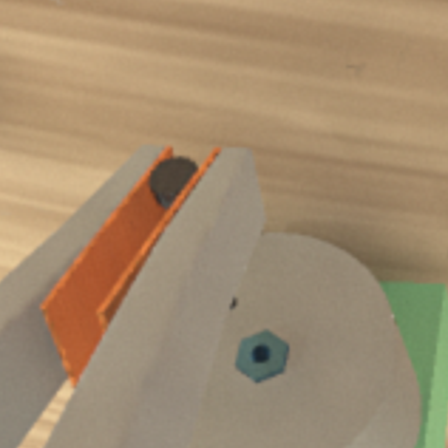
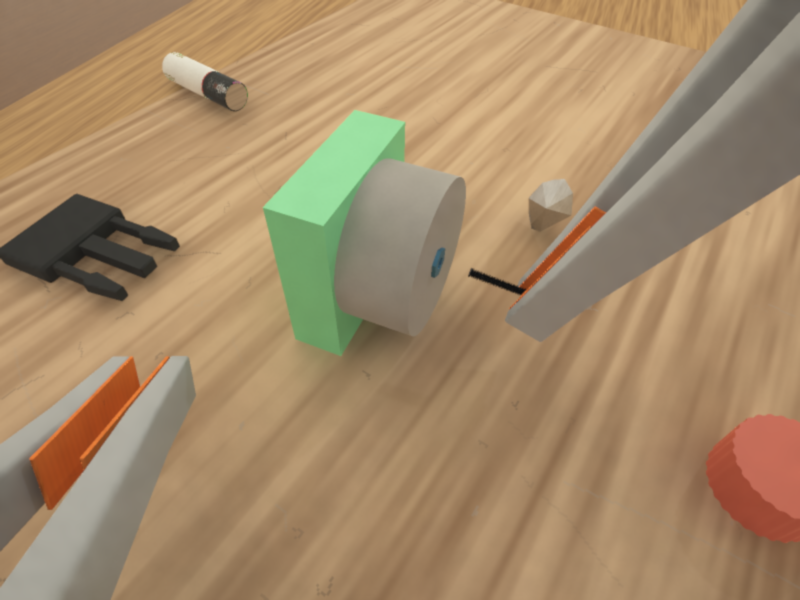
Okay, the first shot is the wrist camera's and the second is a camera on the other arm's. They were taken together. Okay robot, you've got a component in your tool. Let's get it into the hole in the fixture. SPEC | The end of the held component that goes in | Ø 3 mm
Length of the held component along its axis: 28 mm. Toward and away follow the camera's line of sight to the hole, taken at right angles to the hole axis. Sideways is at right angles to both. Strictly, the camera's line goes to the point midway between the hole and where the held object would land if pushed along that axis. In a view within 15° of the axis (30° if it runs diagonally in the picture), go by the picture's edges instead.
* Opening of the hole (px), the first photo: (260, 354)
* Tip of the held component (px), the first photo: (228, 303)
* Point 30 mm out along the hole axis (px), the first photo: (194, 236)
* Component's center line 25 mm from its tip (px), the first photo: (178, 188)
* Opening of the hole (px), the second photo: (440, 263)
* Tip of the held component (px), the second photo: (469, 272)
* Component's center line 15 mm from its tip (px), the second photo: (519, 290)
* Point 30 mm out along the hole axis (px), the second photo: (545, 295)
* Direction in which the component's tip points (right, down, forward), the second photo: [-0.91, -0.36, 0.21]
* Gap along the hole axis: 8 mm
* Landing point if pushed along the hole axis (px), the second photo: (443, 264)
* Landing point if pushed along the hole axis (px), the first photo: (244, 331)

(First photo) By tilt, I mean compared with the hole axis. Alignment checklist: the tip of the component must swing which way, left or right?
right

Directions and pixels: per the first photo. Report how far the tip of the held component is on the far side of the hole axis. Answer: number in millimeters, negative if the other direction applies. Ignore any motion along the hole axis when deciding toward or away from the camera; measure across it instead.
5

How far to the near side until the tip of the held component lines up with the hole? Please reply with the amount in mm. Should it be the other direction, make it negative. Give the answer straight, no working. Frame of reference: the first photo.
5

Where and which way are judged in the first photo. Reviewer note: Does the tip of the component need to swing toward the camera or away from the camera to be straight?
The tip needs to swing 2° away from the camera.

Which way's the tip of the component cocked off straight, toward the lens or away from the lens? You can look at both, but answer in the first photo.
Toward
